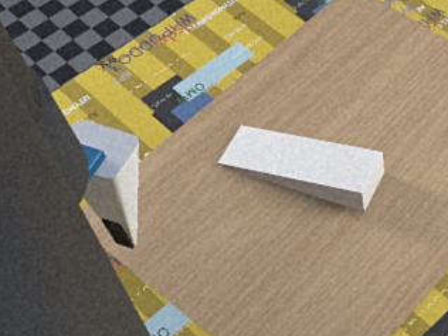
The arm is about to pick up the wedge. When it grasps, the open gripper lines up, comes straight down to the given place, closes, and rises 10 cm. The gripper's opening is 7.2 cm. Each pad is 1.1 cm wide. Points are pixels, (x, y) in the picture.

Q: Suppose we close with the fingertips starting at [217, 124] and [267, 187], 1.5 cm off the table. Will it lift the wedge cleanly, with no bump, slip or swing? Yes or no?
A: No
